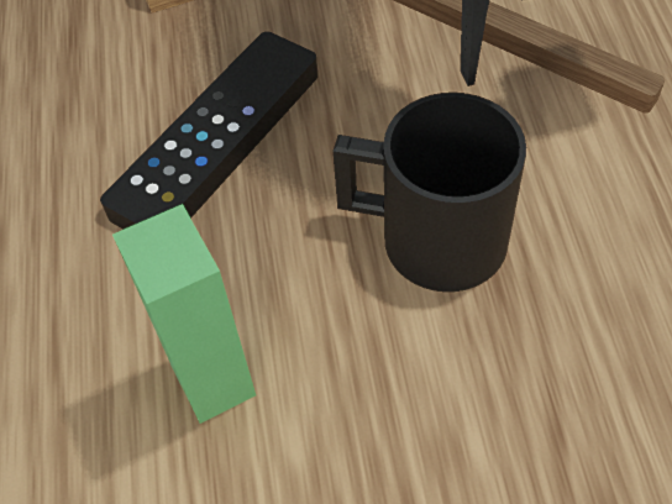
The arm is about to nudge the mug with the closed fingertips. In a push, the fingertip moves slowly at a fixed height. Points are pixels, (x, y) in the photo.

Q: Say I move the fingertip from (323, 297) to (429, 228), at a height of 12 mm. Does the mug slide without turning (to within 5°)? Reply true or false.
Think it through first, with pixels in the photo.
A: In the photo, it goes mostly right.
The center of mass is at (438, 200). Projected to the push's height, it's at (436, 225).
The push's line passes through the center of mass.
Pushing right, through the center of mass, slides it with almost no turn.
Answer: true
